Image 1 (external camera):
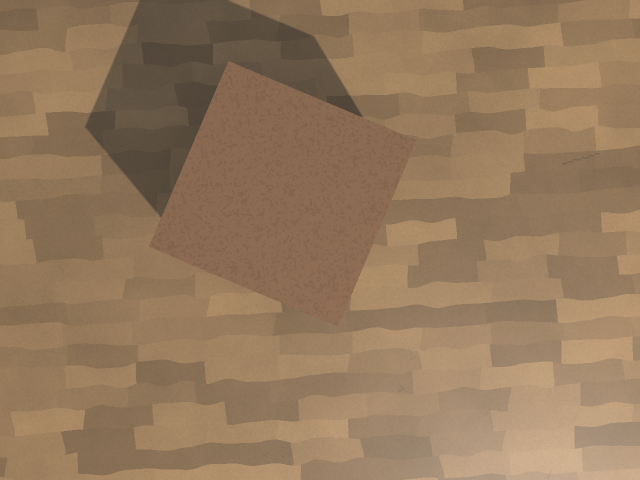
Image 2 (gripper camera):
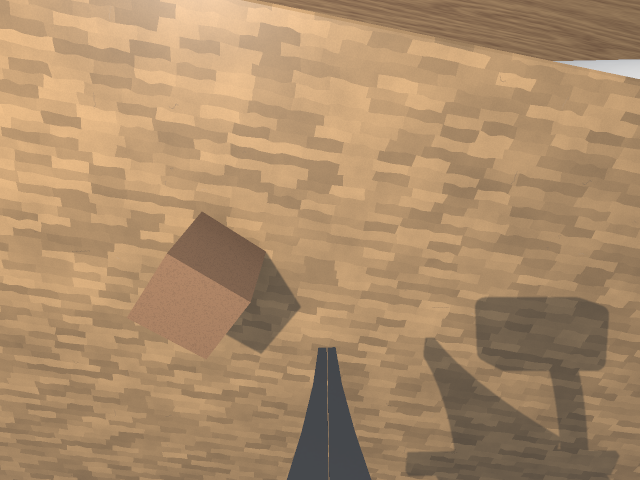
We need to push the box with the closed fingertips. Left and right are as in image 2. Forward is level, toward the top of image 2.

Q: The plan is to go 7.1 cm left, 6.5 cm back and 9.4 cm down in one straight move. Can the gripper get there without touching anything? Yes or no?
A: Yes
